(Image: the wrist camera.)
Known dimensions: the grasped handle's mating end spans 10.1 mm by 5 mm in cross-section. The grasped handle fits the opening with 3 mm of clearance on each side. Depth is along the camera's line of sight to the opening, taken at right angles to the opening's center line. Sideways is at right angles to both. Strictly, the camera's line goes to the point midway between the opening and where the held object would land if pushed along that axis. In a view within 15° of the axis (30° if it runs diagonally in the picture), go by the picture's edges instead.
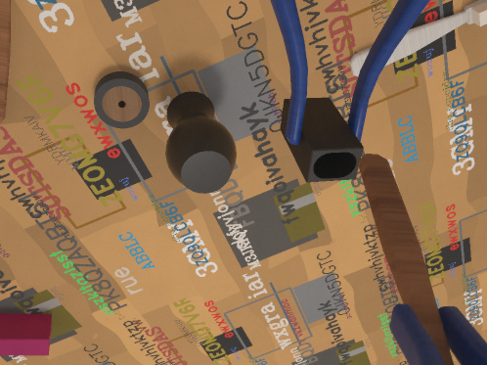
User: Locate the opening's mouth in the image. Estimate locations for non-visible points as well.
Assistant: x=334, y=165

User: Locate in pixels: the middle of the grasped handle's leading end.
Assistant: x=371, y=157

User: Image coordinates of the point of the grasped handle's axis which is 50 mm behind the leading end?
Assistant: x=405, y=259

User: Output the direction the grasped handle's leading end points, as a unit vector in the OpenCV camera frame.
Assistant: [0.02, -0.63, 0.78]

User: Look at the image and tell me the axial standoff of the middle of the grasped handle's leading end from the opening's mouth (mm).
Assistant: 8.3 mm

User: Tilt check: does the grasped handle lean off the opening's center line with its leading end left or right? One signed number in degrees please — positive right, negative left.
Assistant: 9

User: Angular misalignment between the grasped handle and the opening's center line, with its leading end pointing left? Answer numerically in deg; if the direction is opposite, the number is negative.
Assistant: -9

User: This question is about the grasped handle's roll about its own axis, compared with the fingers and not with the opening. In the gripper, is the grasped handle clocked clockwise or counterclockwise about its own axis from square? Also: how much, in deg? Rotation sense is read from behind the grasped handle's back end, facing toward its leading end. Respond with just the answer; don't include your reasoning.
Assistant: 0 degrees

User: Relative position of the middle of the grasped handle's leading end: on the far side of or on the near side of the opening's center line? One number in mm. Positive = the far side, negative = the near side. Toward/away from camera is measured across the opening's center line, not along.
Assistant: -1.4

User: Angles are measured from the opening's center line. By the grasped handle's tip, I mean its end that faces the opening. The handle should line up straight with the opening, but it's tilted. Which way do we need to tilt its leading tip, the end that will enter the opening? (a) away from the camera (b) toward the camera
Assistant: b

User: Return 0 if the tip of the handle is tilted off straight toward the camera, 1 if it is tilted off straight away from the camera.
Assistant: 1
